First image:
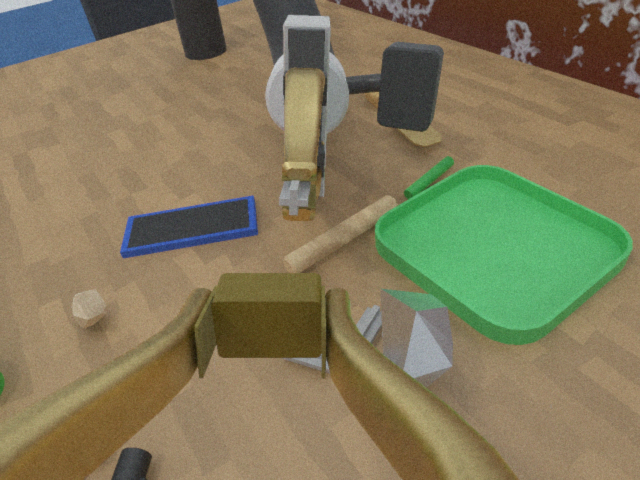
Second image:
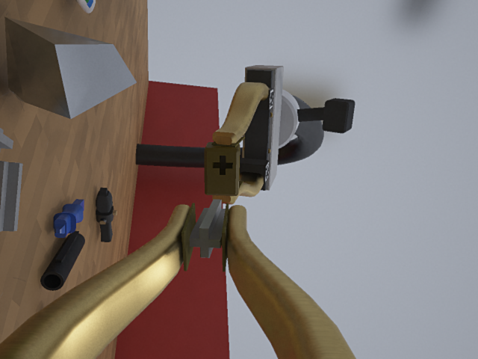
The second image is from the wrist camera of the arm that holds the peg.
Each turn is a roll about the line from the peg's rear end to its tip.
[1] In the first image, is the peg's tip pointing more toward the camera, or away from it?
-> toward
